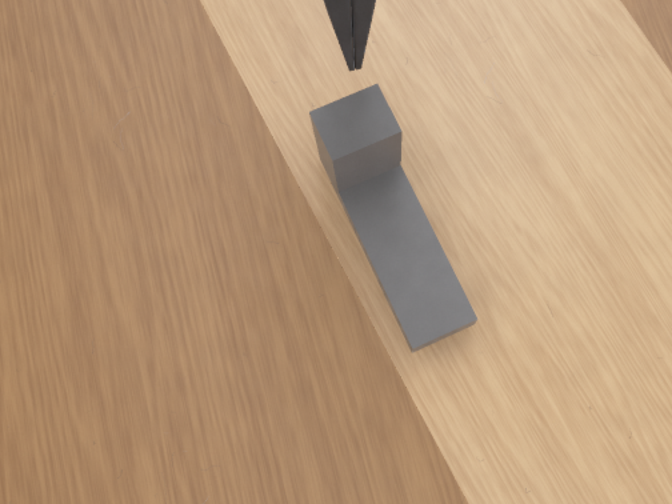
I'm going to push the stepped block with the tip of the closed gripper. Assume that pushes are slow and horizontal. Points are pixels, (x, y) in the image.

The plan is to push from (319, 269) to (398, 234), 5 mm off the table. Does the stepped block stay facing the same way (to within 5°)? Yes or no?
No
